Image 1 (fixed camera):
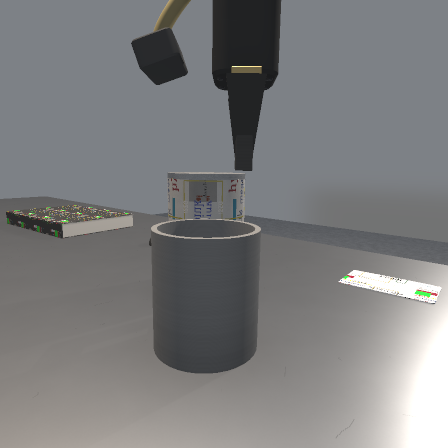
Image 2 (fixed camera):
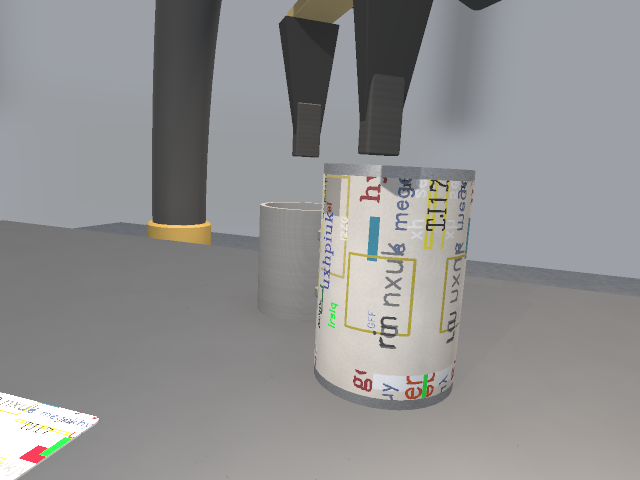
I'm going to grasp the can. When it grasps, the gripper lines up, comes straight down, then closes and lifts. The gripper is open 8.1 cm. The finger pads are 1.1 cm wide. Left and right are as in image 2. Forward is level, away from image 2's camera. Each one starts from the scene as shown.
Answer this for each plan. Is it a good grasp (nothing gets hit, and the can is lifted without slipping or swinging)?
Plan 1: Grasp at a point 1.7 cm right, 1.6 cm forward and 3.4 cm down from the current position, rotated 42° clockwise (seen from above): Yes
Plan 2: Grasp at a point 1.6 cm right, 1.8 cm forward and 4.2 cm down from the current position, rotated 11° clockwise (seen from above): No
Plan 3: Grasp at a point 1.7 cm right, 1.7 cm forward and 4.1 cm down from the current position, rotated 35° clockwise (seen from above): Yes
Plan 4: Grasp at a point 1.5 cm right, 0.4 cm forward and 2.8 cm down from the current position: Yes
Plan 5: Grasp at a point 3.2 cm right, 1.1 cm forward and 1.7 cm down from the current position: Yes
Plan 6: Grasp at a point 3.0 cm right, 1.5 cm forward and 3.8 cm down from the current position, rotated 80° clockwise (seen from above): Yes
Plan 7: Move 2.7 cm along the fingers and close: No
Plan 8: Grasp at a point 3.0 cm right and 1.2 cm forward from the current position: No
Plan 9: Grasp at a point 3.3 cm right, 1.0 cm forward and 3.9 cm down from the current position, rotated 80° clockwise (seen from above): Yes
